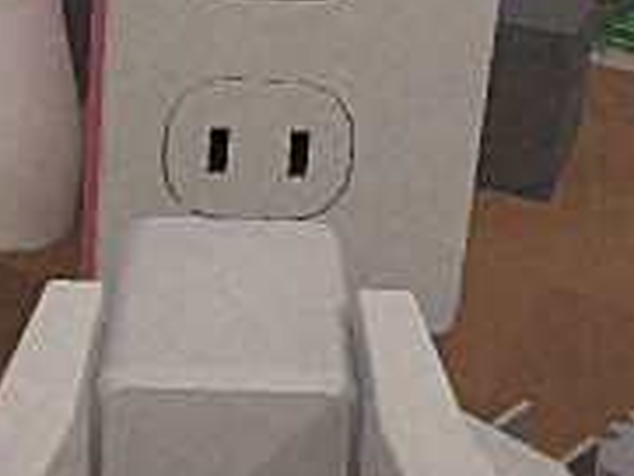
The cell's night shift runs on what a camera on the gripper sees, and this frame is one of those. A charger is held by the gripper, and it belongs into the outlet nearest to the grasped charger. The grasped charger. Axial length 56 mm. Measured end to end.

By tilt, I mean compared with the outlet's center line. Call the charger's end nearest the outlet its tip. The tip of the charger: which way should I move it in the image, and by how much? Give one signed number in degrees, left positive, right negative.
4°
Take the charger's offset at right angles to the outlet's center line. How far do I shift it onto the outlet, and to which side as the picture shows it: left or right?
5 mm to the right
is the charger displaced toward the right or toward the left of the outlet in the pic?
toward the left
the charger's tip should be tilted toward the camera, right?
yes
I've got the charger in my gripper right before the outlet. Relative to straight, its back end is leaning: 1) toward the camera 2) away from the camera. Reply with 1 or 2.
1
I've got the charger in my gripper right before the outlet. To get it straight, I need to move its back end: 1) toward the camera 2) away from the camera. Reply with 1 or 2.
2
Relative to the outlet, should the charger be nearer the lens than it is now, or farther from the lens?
Farther
